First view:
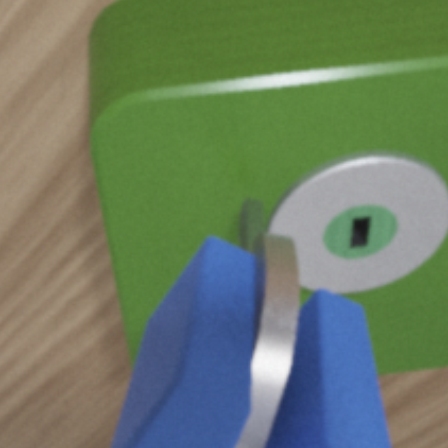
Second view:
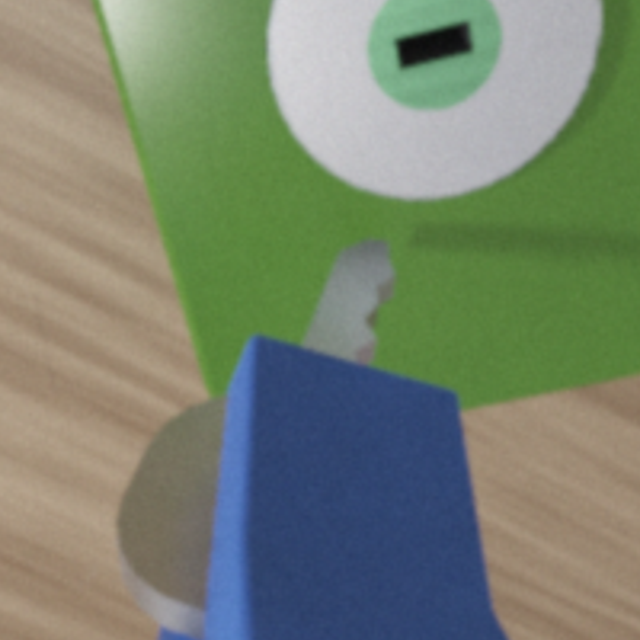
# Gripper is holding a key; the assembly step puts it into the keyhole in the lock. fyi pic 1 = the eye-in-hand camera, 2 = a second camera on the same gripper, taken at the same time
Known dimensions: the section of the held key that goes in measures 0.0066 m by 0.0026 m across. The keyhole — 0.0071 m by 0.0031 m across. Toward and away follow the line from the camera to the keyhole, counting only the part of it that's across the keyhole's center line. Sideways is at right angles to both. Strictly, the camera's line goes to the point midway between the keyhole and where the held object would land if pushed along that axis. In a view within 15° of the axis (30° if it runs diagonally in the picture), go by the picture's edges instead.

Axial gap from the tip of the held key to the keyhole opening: 0.001 m

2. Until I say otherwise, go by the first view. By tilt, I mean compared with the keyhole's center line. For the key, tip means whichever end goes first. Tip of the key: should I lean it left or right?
Left.
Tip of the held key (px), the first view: (249, 210)
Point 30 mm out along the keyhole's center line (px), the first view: (410, 378)
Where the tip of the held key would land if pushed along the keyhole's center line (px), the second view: (376, 246)

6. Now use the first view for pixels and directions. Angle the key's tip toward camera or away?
toward

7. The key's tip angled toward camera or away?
away
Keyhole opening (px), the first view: (360, 232)
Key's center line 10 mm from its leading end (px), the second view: (356, 308)
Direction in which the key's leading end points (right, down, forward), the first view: [0.06, -0.48, 0.87]
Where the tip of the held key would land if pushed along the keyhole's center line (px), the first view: (248, 205)

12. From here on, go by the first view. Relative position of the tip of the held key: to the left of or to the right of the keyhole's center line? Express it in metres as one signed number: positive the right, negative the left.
-0.016

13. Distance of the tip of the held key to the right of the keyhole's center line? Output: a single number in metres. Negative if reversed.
-0.016

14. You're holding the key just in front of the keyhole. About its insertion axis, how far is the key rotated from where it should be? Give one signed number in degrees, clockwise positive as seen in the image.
+15°

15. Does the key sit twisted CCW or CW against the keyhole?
It sits twisted 15° CW.
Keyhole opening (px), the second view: (434, 45)

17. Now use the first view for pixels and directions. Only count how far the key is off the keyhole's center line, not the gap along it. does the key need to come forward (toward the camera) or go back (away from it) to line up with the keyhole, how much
back, 13 mm

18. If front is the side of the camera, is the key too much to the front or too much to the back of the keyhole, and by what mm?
Too much to the front, 13 mm.
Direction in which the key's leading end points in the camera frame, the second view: [0.31, -0.63, 0.71]
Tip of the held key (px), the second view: (377, 250)
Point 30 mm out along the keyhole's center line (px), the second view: (492, 150)

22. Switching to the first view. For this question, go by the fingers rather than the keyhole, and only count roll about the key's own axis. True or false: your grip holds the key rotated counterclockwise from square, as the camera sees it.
True

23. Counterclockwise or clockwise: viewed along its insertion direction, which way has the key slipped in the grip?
It has slipped counterclockwise in the grip.
